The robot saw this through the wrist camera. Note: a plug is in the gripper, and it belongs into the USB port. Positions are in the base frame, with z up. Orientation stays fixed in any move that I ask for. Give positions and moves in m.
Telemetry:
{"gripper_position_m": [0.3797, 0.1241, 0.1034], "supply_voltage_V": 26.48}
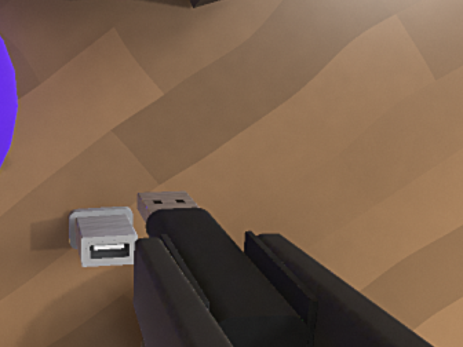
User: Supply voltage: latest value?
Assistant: 26.48 V
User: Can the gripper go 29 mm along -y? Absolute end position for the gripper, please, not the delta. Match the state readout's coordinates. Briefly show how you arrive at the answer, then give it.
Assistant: Now at [0.3797, 0.1241, 0.1034]
Move by [0.0000, -0.0290, 0.0000]
x: 0.3797 + 0.0000 = 0.3797
y: 0.1241 - 0.0290 = 0.0951
z: 0.1034 + 0.0000 = 0.1034
=> [0.3797, 0.0951, 0.1034]
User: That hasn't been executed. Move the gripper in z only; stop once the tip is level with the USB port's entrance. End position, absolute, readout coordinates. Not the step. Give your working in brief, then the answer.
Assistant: Now at [0.3797, 0.1241, 0.1034]
Move by [0.0000, 0.0000, -0.0260]
x: 0.3797 + 0.0000 = 0.3797
y: 0.1241 + 0.0000 = 0.1241
z: 0.1034 - 0.0260 = 0.0774
=> [0.3797, 0.1241, 0.0774]
